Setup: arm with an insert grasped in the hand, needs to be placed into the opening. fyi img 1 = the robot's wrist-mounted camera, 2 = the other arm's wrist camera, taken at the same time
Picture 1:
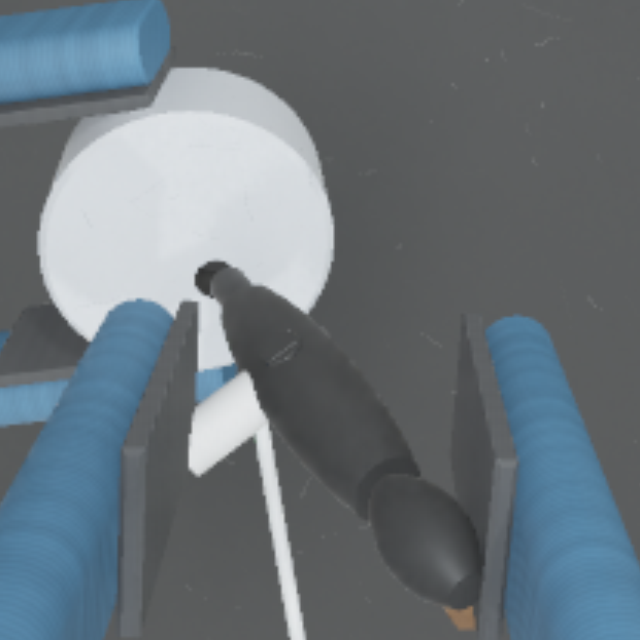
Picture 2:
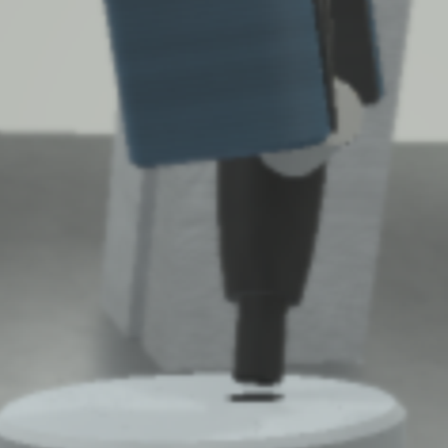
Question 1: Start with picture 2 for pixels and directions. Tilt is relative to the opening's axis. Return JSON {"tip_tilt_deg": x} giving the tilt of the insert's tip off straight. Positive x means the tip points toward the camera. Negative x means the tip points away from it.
{"tip_tilt_deg": 19}
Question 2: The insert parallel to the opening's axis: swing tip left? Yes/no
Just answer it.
no
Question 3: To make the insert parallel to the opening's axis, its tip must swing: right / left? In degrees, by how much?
4 degrees right
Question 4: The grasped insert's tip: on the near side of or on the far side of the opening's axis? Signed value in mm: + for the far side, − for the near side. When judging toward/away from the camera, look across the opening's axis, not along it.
1
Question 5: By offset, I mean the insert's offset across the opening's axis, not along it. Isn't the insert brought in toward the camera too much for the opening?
No
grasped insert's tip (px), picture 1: (227, 283)
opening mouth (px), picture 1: (215, 279)
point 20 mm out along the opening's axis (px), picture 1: (216, 382)
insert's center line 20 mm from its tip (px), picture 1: (302, 380)
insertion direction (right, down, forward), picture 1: [-0.20, -0.31, 0.93]
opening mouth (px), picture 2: (255, 397)
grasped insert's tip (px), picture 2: (257, 381)
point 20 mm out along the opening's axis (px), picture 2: (252, 130)
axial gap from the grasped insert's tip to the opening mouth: 1 mm
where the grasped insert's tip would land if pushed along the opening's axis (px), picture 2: (257, 395)
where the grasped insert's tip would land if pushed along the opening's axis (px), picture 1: (227, 278)
